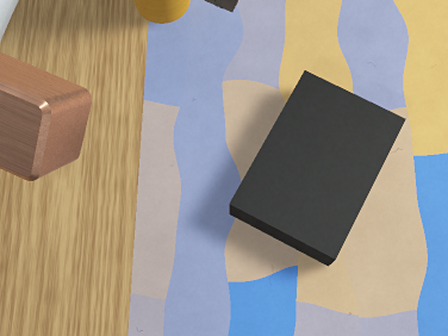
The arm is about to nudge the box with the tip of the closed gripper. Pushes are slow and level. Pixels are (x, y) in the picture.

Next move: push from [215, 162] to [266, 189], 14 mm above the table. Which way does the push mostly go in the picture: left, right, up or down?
right

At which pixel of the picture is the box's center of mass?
[316, 167]

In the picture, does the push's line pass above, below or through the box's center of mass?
Below it

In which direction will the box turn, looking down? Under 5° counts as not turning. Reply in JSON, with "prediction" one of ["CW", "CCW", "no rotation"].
{"prediction": "CCW"}
